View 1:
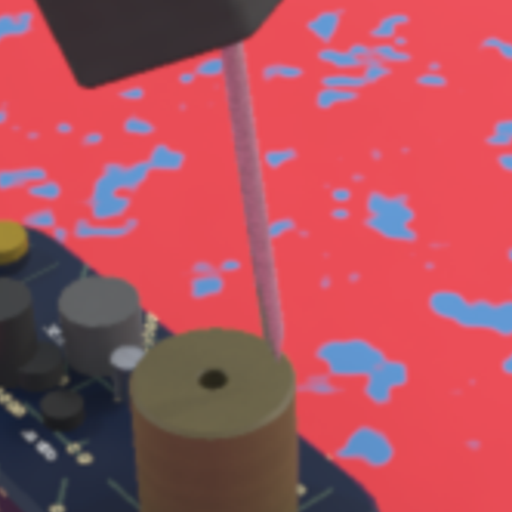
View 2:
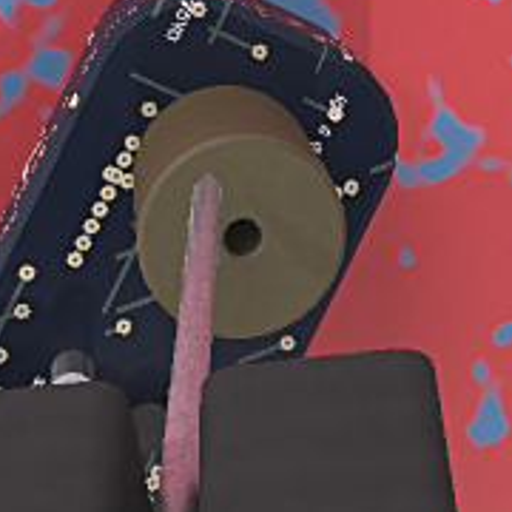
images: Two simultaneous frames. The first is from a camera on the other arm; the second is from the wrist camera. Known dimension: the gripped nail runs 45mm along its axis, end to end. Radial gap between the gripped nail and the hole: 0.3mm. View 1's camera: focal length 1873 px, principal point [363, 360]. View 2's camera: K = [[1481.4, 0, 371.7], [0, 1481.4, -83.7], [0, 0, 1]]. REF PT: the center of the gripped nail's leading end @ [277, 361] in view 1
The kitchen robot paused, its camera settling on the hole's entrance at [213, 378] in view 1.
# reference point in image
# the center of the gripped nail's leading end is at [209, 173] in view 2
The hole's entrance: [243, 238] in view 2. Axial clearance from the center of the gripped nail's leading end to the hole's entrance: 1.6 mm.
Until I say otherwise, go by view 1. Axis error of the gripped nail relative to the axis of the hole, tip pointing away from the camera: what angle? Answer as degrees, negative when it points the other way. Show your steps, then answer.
If it were straight, the gripped nail would be seen about 49° from end-on
It's seen about 59° from end-on
Its rear end leans 59 - 49 = 10° farther from the camera, so its tip points closer to the camera
Answer: -10
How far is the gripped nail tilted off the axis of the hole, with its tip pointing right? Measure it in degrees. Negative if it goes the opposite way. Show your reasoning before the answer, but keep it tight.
Tip at [277, 361]
20 mm back along its center line: [245, 141]
If it were straight, that would be at [273, 161]
The difference has a component of 27.2 px left
At about 13.11 px/mm, that's 27.2 / 13.11 = 2.1 mm
Its rear end leans asin(2.1 / 20) = 6° that way, so its tip points right
Answer: 6
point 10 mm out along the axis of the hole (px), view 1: [208, 284]
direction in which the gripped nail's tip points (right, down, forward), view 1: [0.10, 0.85, 0.53]
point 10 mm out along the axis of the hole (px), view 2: [258, 288]
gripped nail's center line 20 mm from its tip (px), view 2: [193, 337]
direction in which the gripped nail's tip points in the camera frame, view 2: [-0.07, -0.25, 0.97]
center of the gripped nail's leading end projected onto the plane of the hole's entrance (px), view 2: [207, 167]
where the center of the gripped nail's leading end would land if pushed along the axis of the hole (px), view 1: [277, 375]
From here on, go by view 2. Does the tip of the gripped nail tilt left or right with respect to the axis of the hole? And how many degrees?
8 degrees right
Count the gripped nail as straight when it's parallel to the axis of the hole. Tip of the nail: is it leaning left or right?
Right.
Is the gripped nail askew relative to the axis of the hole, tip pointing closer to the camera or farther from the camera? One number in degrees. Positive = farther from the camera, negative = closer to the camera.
-8
